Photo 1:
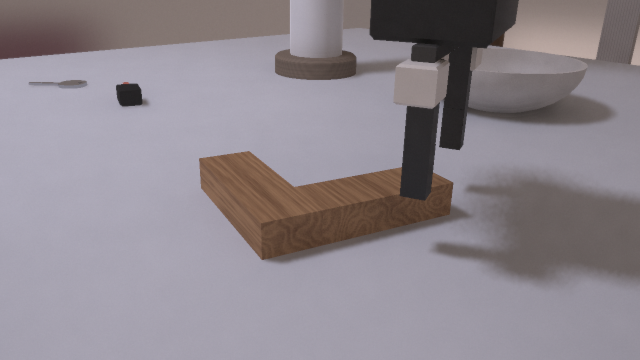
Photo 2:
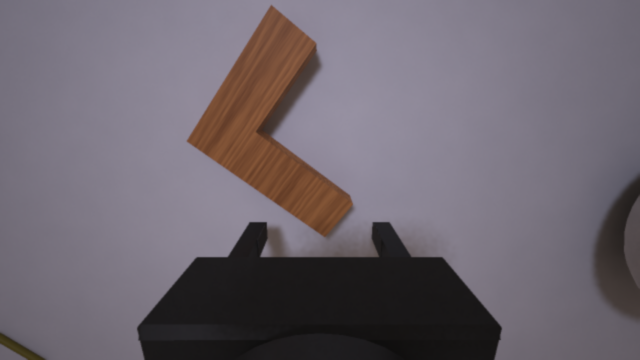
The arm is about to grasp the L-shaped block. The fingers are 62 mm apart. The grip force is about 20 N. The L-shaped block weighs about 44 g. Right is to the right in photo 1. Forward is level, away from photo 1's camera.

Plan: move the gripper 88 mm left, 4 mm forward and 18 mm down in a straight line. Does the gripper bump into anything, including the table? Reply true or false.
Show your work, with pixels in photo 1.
Path of the gripper's tip: (435, 167) to (251, 194)
Height above the table: 24 mm to 7 mm
After 38 mm, a finger hits the L-shaped block at (340, 205).
Answer: true
